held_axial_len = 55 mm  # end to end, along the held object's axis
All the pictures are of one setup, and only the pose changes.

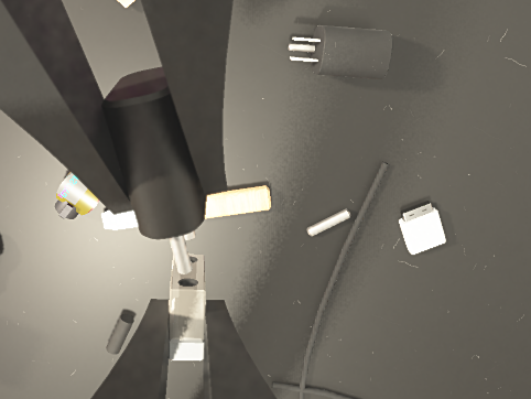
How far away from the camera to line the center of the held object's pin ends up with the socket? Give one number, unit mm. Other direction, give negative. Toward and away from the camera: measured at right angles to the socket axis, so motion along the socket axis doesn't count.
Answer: 6.3
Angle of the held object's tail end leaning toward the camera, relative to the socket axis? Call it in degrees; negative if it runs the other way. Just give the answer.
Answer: 10.8
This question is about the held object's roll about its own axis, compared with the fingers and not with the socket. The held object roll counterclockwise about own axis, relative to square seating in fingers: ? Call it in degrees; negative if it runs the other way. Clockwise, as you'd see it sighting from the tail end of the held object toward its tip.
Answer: -4.6

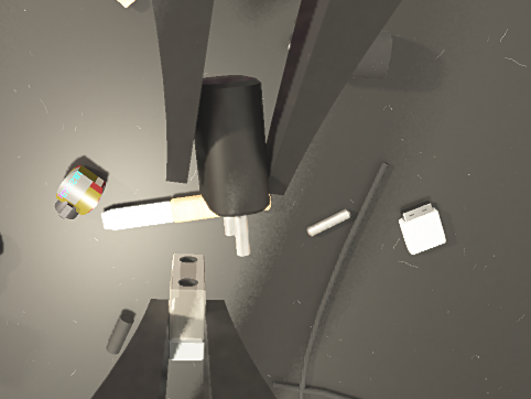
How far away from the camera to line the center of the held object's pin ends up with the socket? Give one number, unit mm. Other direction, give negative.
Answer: -7.1
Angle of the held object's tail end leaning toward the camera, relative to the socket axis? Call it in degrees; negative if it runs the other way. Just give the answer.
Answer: 2.1
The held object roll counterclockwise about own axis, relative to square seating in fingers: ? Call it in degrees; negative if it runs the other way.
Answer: 8.3

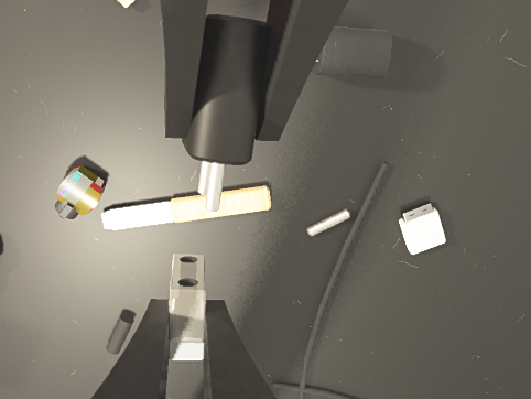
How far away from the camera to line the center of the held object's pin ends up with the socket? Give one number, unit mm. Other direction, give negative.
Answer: 0.8
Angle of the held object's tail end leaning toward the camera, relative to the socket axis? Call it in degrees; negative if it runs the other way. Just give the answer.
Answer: -0.3
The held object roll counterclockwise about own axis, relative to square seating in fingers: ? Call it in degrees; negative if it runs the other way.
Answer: 0.0

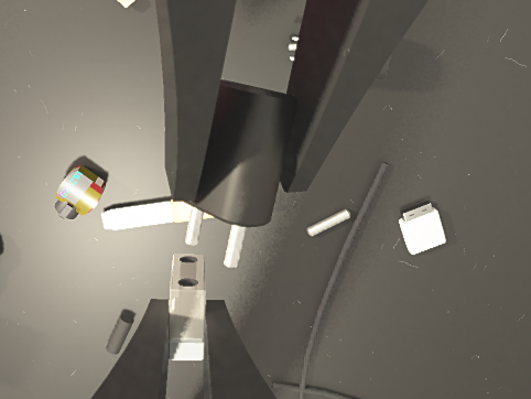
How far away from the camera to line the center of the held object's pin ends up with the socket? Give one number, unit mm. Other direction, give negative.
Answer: 0.5
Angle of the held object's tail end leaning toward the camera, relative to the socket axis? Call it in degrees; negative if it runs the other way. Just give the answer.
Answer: -0.6
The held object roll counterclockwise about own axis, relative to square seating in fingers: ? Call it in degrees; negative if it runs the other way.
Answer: 28.3

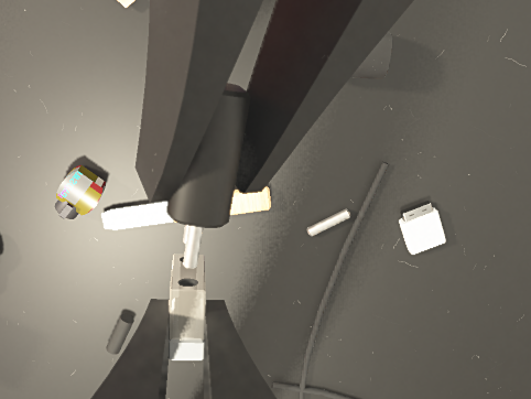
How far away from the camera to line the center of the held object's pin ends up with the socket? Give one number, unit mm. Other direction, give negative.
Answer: -0.1
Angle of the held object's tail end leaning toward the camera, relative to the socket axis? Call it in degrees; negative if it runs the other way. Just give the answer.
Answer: 1.8
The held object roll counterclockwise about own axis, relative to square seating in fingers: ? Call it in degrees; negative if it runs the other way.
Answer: -24.7

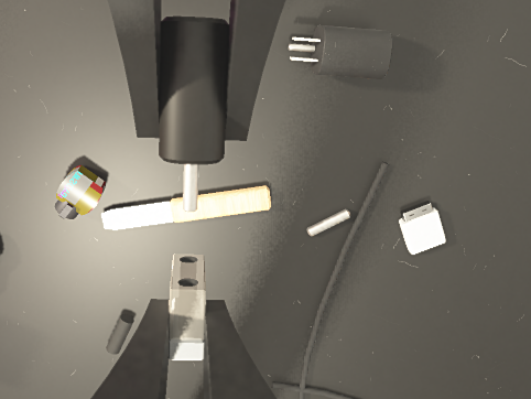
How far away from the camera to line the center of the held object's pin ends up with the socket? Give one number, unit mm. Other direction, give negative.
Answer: 0.0
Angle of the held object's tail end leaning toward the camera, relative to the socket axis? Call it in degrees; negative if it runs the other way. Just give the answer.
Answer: 0.0
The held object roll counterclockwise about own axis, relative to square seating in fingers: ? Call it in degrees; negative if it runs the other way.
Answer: 0.0

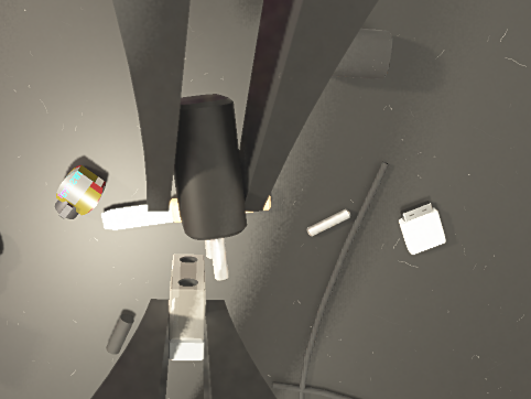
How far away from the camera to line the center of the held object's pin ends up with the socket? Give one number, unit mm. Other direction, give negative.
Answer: -0.6
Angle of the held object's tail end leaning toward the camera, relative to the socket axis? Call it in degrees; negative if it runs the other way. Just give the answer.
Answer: 0.2
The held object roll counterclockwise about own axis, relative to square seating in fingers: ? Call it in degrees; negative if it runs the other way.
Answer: -0.1

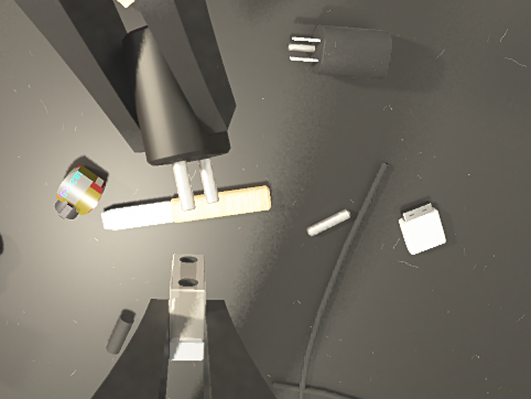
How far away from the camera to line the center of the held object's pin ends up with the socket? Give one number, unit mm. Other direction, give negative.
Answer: -0.3
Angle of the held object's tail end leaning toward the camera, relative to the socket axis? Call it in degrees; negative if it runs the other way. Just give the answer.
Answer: -13.4
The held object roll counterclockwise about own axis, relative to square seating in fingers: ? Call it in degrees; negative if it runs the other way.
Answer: 0.0
